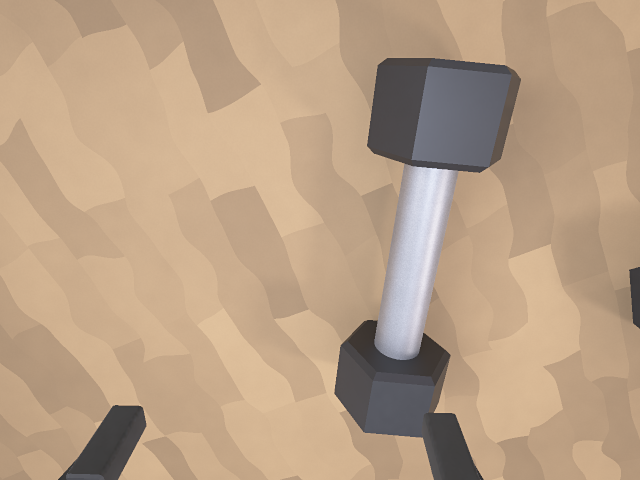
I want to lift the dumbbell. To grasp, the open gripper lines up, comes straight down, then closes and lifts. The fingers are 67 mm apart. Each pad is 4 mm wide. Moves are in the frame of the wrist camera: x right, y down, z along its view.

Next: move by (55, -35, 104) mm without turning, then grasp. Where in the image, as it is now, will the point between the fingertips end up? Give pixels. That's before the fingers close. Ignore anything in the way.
(412, 257)

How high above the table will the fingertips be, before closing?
22 mm

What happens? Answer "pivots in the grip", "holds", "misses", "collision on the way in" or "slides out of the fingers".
holds

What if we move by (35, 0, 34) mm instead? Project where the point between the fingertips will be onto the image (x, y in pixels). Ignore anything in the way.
(399, 373)

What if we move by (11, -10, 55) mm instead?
(324, 327)

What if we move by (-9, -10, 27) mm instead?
(261, 346)
